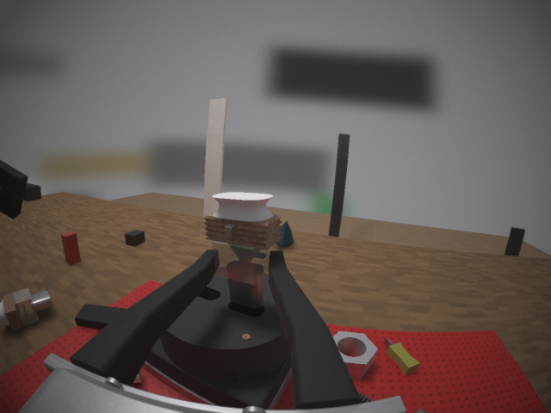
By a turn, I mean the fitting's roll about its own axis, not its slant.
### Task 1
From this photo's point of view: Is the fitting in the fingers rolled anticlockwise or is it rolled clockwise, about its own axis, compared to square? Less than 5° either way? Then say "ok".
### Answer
Clockwise
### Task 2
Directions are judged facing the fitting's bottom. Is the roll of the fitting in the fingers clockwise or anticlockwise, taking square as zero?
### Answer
Anticlockwise
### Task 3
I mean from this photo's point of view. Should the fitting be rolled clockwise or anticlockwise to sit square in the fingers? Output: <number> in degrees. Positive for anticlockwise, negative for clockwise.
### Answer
21.8
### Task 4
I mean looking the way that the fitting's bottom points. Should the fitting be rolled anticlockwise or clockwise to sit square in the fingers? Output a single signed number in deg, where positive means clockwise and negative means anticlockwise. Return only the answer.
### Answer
-21.8
